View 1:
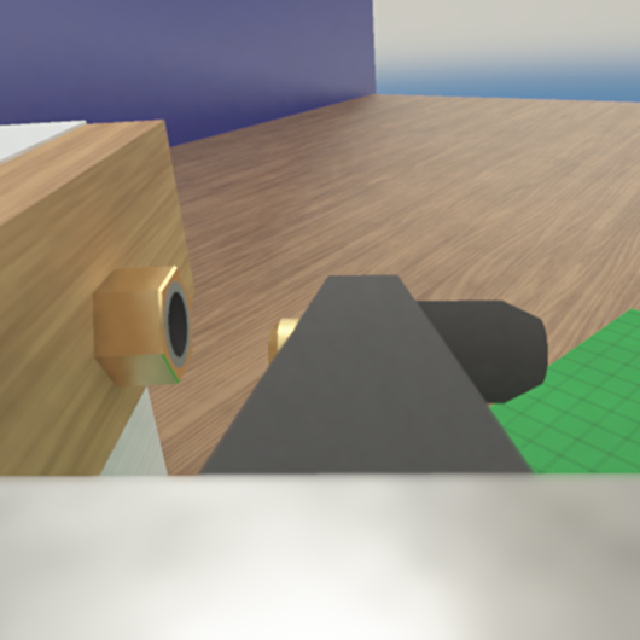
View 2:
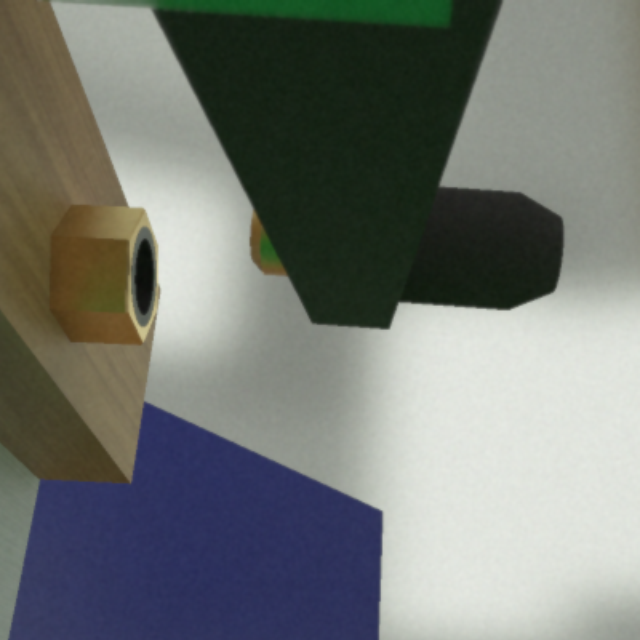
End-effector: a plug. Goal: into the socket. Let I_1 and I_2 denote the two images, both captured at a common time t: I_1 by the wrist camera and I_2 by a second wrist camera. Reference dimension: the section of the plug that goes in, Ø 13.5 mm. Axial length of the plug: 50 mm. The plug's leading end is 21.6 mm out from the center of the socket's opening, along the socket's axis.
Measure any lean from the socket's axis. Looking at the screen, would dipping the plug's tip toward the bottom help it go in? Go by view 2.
Yes

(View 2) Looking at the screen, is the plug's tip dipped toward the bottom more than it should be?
No
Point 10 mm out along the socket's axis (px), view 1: (225, 322)

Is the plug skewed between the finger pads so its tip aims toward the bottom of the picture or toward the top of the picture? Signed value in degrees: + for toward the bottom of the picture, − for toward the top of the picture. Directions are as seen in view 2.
0.0

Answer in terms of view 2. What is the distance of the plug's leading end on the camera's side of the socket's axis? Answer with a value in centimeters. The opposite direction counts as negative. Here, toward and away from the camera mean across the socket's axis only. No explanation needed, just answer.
+1.29

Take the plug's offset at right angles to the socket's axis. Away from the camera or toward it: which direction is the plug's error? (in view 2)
Toward the camera.
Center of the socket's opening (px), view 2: (144, 277)
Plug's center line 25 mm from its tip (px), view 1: (404, 352)
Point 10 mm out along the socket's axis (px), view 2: (199, 279)

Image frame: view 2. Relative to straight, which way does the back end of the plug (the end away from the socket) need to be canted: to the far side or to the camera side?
Far side

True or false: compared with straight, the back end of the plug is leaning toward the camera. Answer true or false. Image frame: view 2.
true
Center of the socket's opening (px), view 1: (178, 324)
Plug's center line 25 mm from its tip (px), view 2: (404, 244)
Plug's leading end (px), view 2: (254, 233)
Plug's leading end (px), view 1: (271, 353)

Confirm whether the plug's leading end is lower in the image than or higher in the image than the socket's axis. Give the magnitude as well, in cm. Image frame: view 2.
Higher, 0.84 cm

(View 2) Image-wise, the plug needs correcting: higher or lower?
Lower
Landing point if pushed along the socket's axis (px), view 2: (125, 227)
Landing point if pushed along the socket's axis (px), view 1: (157, 359)

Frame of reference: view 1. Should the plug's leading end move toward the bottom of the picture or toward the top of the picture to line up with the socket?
Up
